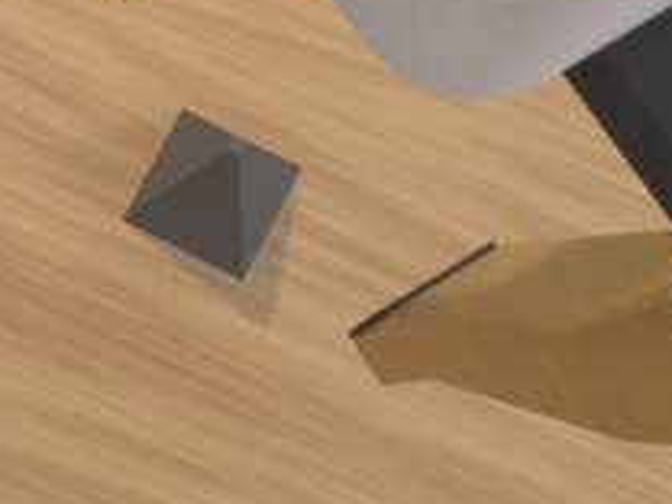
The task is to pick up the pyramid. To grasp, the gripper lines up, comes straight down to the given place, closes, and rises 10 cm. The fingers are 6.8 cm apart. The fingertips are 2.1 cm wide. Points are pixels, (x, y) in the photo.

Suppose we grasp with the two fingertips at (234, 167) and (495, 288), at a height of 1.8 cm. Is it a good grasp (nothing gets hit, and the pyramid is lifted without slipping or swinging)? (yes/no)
no
